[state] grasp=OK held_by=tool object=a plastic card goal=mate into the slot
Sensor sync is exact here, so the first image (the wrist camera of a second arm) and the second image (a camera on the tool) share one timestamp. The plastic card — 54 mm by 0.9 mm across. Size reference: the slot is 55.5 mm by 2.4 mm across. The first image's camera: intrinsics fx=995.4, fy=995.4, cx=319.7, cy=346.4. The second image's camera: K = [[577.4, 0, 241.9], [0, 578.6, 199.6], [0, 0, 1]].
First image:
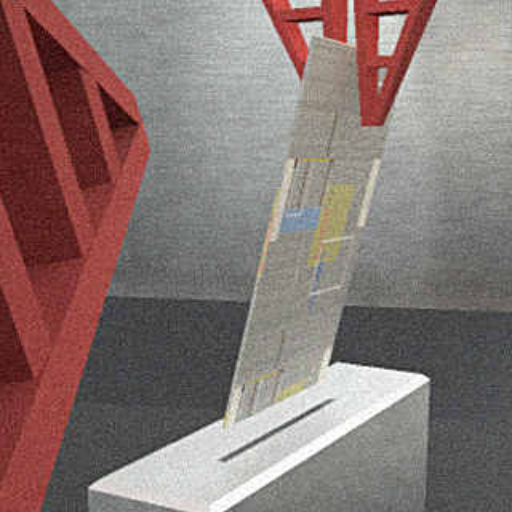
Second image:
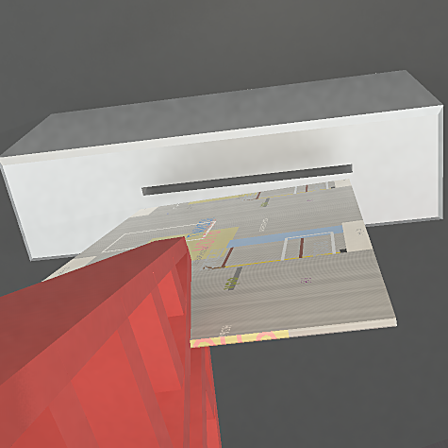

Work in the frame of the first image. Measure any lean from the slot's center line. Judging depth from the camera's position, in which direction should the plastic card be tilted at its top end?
Away from the camera's position
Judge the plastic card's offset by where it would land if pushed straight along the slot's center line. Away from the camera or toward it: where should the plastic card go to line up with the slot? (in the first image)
Toward it
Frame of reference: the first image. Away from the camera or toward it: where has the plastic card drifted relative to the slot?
Away from it
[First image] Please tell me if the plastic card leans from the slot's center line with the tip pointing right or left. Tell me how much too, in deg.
left, 12.9 degrees
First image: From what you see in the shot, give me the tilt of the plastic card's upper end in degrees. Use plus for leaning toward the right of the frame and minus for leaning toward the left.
12.9°
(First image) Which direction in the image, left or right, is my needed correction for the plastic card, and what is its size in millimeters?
Right, 1.1 mm
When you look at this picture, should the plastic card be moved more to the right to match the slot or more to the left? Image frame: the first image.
right
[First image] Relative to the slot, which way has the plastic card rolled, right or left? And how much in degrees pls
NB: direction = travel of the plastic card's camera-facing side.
right, 3.1 degrees
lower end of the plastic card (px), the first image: [278, 401]
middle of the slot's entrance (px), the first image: [282, 427]
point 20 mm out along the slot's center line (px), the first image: [282, 348]
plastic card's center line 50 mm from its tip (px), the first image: [326, 205]
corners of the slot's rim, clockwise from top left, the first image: [216, 460], [329, 398], [337, 399], [225, 462]
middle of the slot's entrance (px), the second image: [245, 180]
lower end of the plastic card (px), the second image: [242, 195]
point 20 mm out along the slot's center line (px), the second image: [242, 213]
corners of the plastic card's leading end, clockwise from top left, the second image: [145, 208], [343, 179], [344, 182], [146, 211]
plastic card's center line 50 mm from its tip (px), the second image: [205, 253]
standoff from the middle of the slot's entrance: 6.0 mm
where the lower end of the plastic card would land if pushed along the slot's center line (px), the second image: [243, 186]
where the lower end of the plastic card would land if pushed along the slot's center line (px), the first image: [278, 425]
